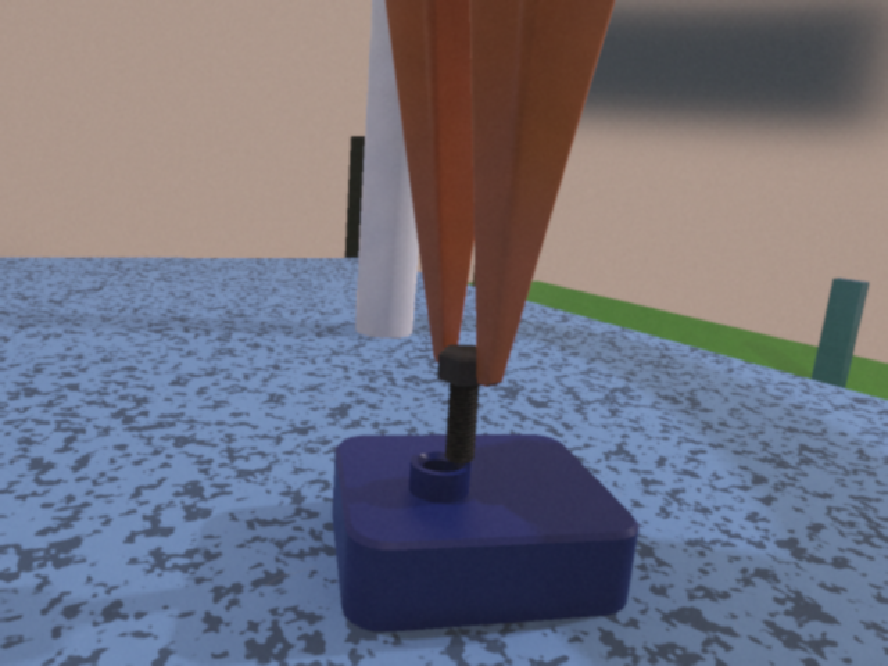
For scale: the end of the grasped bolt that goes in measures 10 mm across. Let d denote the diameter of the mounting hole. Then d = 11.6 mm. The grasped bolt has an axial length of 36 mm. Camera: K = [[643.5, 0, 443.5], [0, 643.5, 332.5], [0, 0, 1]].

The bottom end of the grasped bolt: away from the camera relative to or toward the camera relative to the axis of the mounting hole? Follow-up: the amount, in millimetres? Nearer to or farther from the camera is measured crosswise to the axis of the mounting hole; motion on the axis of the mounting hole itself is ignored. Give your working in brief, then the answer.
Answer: Leading end at (459, 457), mounting hole at (441, 461)
Gap along the axis ≈ 0.3 mm
Pushed straight in, it lands at (459, 458)
Its miss has a component of 5.0 px away from the camera
Scale that way ≈ 1.27 px/mm
Offset = 5.0 / 1.27 = 3.9 mm
So: away, 3.9 mm
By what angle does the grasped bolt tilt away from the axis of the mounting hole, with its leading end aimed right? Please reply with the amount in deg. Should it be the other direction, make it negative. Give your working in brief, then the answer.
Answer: Leading end at (459, 457)
30 mm back along its center line: (465, 370)
If it were straight, that would be at (467, 369)
The difference has a component of 2.3 px left
At about 3.16 px/mm, that's 2.3 / 3.16 = 0.7 mm
Its top leans asin(0.7 / 30) = 1° that way, so its leading end points right
So: 1
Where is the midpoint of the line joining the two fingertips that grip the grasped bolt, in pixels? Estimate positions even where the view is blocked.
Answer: (465, 373)
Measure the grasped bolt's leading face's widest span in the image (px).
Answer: 29 px
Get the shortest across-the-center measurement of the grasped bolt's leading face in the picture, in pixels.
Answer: 13 px
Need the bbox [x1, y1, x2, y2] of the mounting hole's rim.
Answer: [423, 454, 458, 469]
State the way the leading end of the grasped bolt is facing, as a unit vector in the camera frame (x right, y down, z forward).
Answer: [-0.06, 0.97, 0.25]
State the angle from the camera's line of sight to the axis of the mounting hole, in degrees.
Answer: 66°
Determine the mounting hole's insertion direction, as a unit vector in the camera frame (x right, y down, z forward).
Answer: [-0.08, 0.97, 0.22]
